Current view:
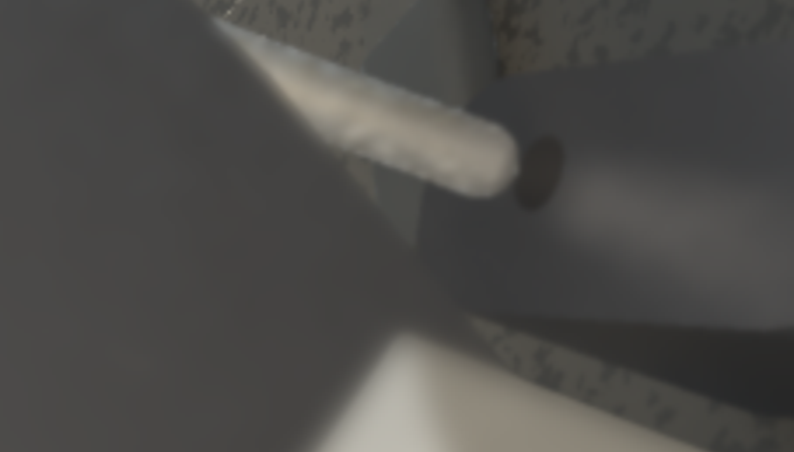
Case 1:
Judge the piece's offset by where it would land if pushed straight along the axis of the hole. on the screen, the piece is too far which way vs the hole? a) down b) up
a
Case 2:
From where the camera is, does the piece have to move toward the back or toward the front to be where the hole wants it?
front
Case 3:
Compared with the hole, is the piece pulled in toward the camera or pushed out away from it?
Pushed out
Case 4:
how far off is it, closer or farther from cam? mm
farther, 2 mm
